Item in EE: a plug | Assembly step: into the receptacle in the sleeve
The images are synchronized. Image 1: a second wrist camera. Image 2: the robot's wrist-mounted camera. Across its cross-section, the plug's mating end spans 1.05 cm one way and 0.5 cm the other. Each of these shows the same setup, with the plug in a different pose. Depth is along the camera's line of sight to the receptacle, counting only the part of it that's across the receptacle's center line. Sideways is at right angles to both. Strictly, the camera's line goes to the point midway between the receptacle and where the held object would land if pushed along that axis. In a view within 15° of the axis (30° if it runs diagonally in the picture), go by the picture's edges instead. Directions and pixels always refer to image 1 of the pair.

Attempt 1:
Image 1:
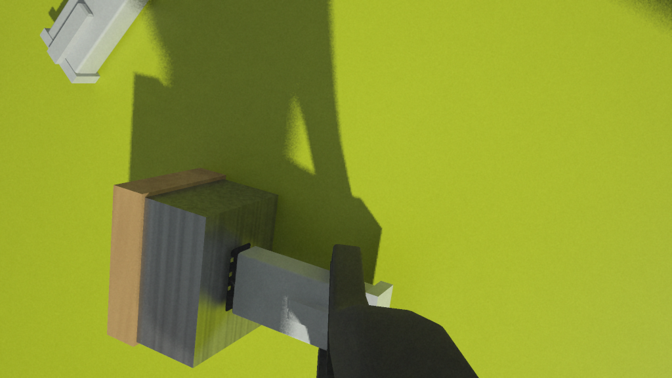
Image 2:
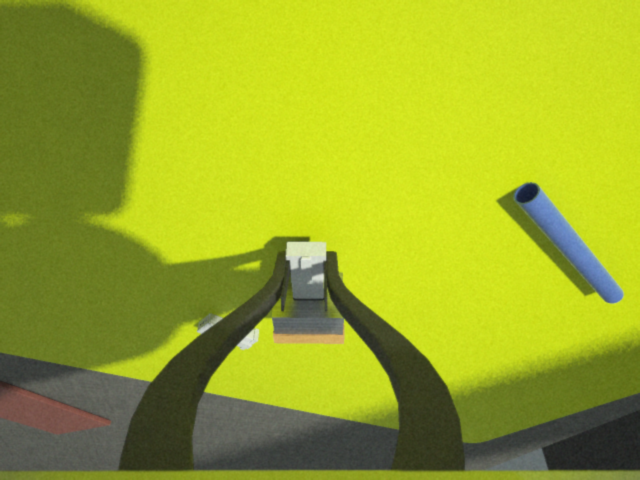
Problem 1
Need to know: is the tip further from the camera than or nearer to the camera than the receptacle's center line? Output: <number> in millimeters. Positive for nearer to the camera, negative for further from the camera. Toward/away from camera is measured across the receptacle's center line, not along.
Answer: 0.1
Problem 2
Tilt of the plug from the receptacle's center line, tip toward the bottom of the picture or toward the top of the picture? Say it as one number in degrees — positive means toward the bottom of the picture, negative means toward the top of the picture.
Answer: 0
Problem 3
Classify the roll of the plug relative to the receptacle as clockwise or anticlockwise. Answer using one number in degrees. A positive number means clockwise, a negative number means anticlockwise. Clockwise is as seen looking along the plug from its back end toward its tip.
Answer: 0
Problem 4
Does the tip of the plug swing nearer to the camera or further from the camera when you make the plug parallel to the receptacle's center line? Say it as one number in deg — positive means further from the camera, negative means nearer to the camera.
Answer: 0
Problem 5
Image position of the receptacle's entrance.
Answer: [238, 276]
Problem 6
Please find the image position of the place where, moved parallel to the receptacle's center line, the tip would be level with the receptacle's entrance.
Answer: [237, 277]

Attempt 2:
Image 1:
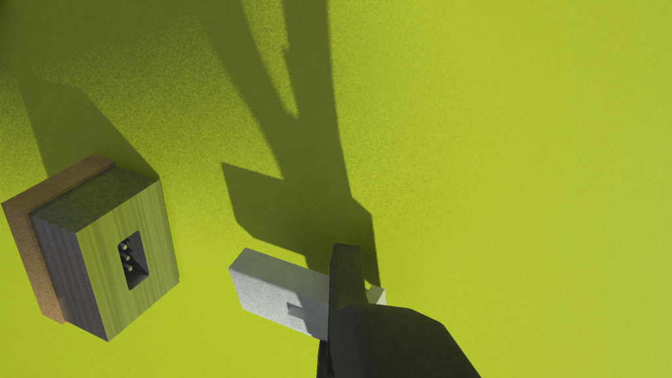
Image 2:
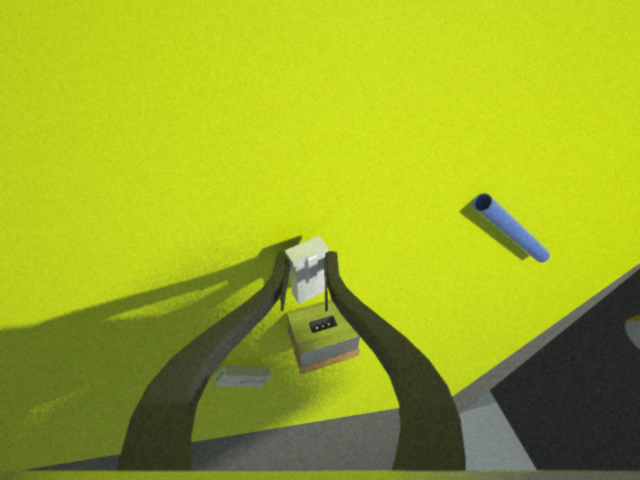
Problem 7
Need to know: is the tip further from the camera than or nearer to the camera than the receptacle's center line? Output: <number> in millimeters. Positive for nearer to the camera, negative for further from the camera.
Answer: 4.0
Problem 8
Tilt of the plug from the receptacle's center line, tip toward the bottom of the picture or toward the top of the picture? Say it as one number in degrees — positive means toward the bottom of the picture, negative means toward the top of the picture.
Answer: 1
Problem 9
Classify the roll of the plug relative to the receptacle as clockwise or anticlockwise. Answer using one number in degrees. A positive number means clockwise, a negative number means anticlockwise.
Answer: -12
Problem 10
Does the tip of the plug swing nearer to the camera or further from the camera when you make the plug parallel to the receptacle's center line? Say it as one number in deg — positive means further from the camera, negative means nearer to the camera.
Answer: 0
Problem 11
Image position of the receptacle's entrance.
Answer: [134, 260]
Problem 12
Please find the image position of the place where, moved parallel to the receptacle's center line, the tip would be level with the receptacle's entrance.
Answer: [129, 234]

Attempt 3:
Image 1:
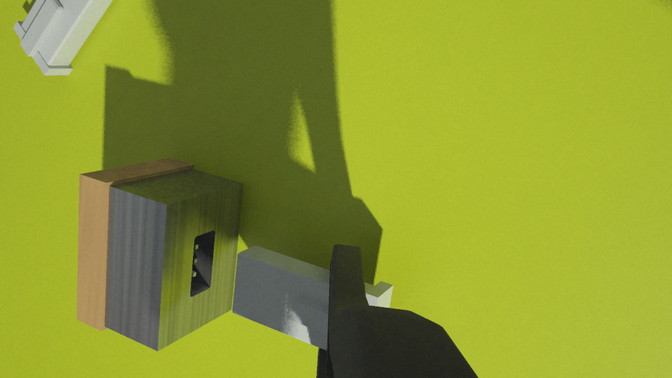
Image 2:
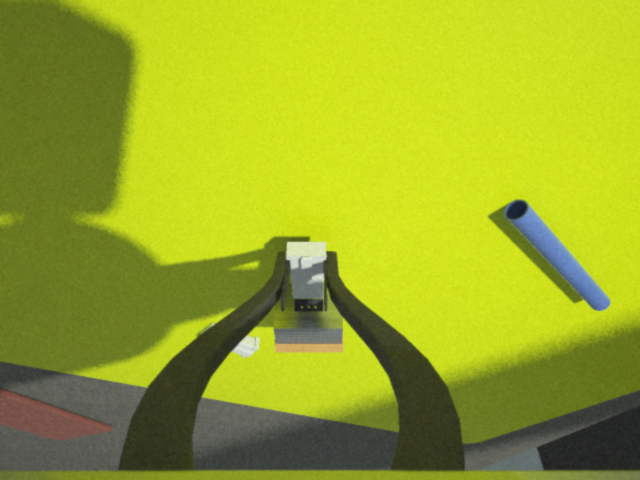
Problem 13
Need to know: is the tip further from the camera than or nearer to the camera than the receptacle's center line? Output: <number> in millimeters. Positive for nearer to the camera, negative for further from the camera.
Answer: 0.0
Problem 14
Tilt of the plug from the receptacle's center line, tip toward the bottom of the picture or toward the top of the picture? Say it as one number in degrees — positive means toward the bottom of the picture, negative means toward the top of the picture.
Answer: 0
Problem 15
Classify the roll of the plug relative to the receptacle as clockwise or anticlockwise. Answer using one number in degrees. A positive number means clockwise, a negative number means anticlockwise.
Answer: 0
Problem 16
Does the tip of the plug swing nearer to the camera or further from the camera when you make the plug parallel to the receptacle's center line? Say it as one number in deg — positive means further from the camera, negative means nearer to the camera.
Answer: 0
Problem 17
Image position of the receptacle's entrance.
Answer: [202, 263]
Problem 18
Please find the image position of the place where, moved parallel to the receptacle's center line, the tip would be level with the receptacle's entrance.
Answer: [202, 263]

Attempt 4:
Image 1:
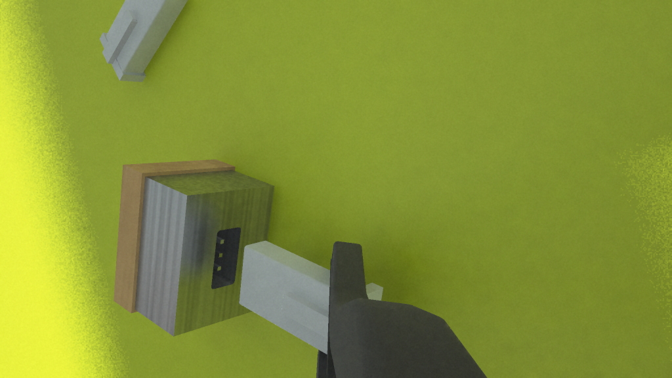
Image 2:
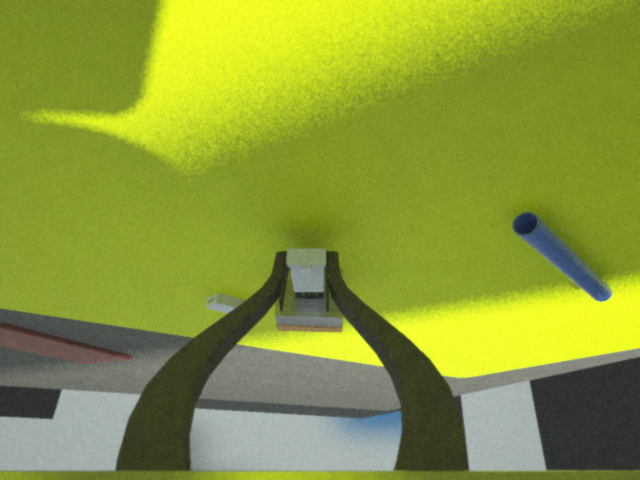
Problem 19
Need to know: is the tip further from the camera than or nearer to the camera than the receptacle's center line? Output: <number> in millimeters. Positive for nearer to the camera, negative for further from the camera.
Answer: 0.1
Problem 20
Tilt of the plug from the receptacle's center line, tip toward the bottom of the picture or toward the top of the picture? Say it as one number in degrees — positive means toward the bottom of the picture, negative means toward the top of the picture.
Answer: 0
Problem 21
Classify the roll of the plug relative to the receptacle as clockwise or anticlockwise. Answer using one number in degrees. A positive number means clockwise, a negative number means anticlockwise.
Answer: -2
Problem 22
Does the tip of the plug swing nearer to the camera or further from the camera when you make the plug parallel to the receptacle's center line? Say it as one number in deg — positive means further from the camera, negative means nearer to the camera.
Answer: 0
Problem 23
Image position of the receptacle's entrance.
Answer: [226, 258]
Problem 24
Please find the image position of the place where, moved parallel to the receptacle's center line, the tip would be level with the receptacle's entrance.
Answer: [225, 258]
